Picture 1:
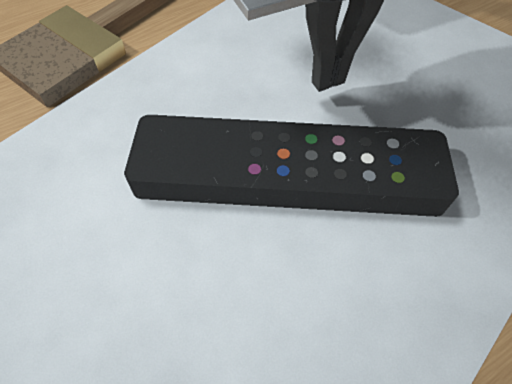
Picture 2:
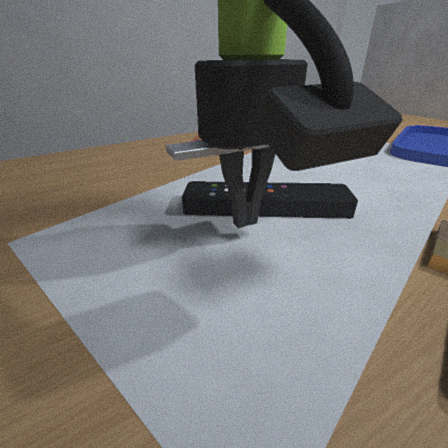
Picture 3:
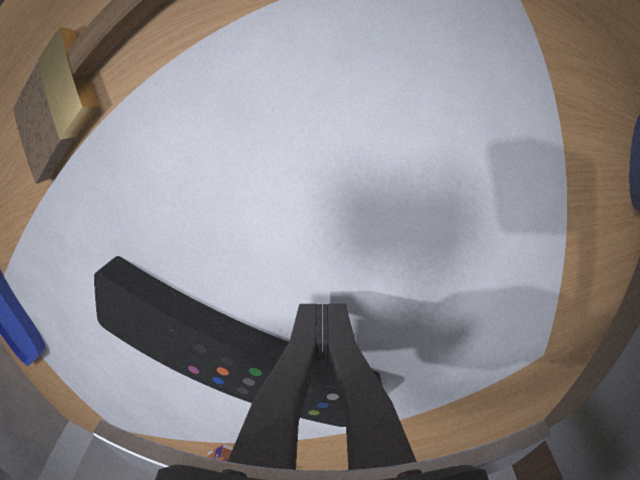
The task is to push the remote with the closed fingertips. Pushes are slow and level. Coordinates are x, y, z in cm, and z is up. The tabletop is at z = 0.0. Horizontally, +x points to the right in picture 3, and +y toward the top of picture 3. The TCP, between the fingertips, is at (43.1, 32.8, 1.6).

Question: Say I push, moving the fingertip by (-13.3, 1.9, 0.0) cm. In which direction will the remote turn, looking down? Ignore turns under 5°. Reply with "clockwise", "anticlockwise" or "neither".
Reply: neither

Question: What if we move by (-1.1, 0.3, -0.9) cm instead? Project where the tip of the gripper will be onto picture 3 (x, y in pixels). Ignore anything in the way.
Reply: (299, 294)

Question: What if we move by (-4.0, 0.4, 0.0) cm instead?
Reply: (233, 303)

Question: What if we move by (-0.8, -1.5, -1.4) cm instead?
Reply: (307, 316)

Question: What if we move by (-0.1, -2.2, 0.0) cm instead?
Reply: (320, 346)
